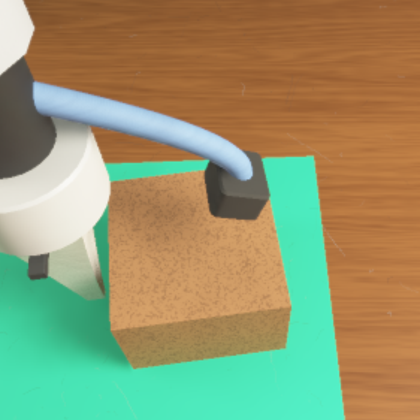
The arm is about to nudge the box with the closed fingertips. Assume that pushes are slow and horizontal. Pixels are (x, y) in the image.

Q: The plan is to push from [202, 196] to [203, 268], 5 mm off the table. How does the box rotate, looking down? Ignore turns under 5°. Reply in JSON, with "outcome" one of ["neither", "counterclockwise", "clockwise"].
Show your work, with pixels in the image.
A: In the image, it goes mostly down.
The center of mass is at [197, 266]. Projected to the push's height, it's at [201, 286].
The push's line passes through the center of mass.
Pushing down, through the center of mass, slides it with almost no turn.
Answer: {"outcome": "neither"}
